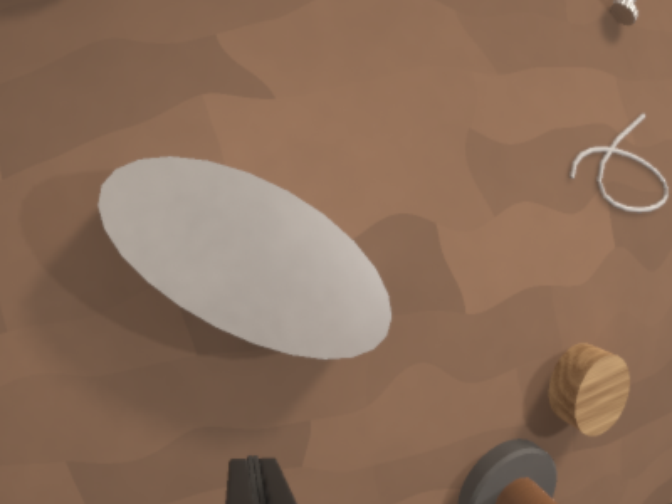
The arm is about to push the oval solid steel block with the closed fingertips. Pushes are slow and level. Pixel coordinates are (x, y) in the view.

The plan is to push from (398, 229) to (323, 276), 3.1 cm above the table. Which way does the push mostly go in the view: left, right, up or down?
left

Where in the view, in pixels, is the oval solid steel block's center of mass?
(248, 256)

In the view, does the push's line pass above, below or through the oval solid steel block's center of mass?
Below it

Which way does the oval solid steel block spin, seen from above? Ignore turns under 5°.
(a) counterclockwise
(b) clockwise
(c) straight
b
